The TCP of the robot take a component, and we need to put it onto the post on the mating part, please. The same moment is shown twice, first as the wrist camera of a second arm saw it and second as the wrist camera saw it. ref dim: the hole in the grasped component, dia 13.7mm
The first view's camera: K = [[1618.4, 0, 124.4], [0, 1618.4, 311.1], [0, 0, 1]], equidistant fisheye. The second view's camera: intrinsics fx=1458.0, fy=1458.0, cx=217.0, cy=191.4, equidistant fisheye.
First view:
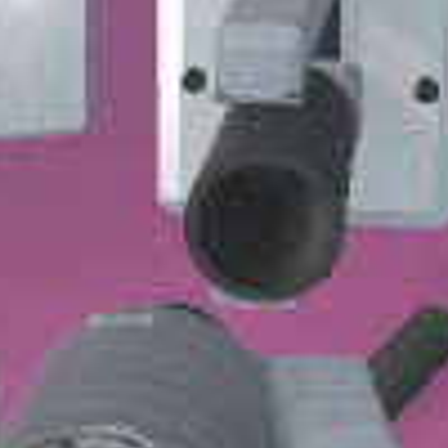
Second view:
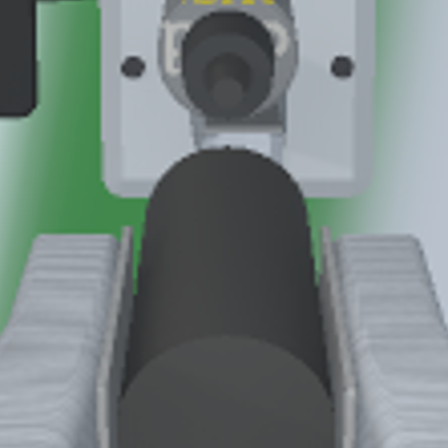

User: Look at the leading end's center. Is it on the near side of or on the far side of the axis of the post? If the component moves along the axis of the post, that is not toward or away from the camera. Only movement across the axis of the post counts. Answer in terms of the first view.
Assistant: Near side
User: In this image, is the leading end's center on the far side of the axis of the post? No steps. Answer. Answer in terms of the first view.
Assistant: No
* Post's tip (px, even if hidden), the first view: (181, 336)
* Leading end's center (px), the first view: (263, 228)
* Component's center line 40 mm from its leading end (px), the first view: (289, 130)
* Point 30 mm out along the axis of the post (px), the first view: (220, 227)
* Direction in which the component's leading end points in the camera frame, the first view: [-0.16, 0.36, -0.92]
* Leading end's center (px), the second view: (226, 222)
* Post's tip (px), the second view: (227, 93)
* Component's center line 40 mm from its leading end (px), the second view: (226, 419)
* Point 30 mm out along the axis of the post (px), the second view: (227, 181)
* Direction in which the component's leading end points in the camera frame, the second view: [0.01, -0.36, 0.93]
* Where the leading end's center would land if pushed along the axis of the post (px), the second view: (226, 127)
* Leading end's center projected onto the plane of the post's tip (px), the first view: (232, 338)
